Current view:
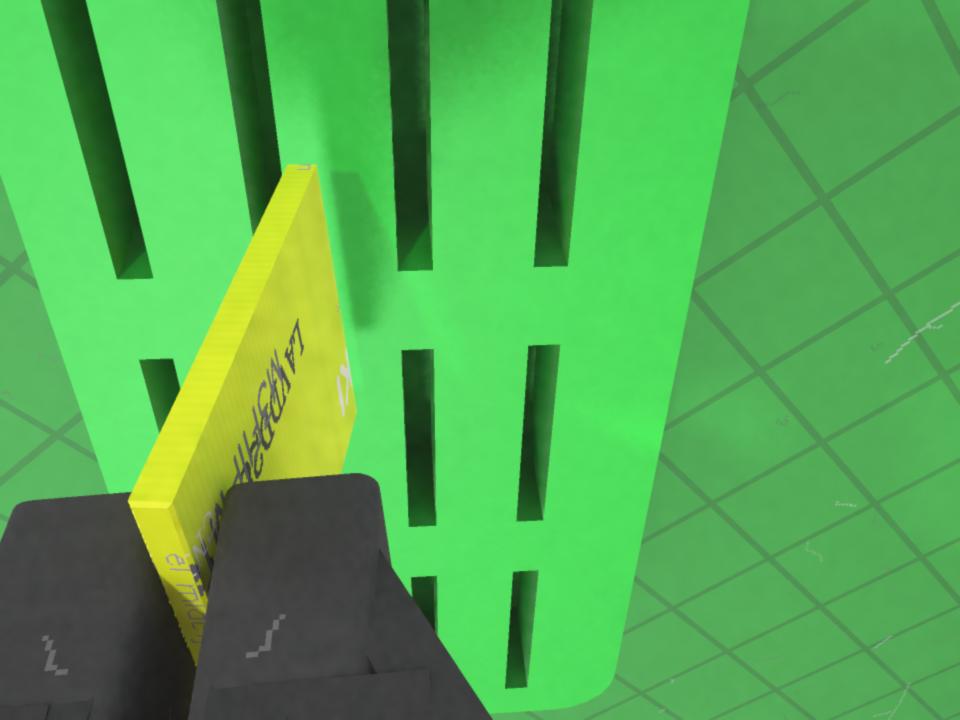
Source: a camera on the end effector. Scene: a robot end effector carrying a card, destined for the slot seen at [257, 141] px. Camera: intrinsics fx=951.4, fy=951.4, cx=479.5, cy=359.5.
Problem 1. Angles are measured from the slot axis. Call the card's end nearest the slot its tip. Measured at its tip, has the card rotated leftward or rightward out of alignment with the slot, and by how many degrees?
Rightward, 9°
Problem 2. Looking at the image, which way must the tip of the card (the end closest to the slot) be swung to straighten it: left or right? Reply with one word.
left
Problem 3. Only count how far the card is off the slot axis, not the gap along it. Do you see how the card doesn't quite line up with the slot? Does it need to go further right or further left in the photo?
It needs to go further left.
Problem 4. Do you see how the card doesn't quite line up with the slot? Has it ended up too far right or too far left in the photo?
It's ended up too far right.
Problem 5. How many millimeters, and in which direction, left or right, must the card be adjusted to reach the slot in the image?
6.7 mm, left
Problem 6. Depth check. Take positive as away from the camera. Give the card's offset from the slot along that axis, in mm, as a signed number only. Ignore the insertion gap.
+9.3
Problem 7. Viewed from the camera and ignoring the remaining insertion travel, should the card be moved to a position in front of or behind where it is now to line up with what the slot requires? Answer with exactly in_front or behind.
in_front
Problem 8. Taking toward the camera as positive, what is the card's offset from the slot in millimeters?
-9.3 mm
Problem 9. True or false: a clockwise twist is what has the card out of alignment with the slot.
False
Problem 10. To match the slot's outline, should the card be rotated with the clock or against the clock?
with
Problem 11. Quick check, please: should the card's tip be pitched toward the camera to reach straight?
No
